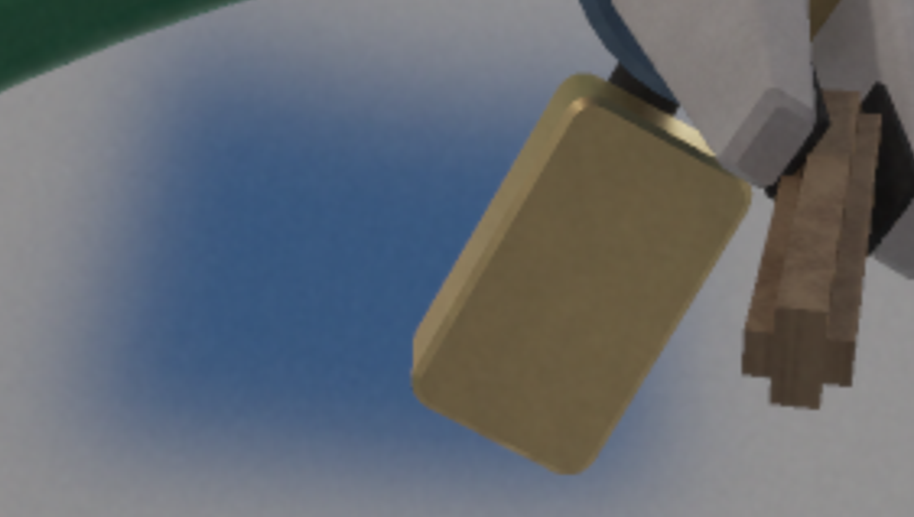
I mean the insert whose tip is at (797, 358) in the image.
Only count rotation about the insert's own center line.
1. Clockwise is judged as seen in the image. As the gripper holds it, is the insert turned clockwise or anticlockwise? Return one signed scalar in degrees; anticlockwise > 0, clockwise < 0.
+31
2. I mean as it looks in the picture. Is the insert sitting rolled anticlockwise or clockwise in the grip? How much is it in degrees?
31 degrees anticlockwise
